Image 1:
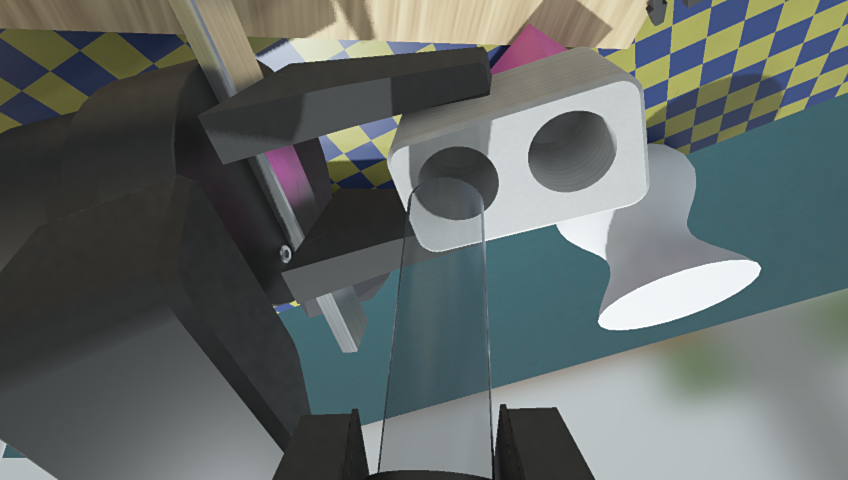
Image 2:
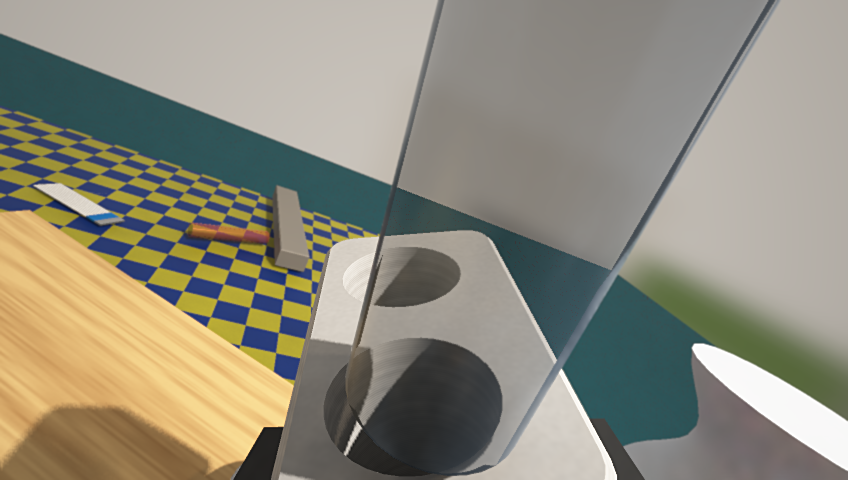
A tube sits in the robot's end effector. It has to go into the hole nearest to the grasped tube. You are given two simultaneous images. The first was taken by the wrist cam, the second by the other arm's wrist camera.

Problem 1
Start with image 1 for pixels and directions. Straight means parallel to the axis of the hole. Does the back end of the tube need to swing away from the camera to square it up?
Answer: No
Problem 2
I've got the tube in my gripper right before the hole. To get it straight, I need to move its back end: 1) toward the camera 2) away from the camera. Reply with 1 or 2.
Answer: 1
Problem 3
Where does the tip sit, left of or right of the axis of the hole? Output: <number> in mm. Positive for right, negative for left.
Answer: -2.5
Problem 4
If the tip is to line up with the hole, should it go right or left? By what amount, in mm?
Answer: 2.5 mm right
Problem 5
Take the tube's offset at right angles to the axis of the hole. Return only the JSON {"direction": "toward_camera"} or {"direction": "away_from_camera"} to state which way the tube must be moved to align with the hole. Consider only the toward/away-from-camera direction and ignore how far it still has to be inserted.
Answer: {"direction": "toward_camera"}
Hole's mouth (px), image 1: x=457, y=185
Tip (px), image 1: x=445, y=202
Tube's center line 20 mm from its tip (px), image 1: x=442, y=285
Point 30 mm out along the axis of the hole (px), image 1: x=458, y=274
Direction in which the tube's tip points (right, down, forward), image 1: [0.06, -0.78, 0.63]
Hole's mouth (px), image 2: x=413, y=394
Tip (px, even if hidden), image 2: x=432, y=394
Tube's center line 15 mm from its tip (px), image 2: x=491, y=249
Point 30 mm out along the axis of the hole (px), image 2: x=389, y=48
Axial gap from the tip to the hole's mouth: 2.9 mm
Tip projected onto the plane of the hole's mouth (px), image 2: x=433, y=418
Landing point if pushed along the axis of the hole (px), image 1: x=445, y=195
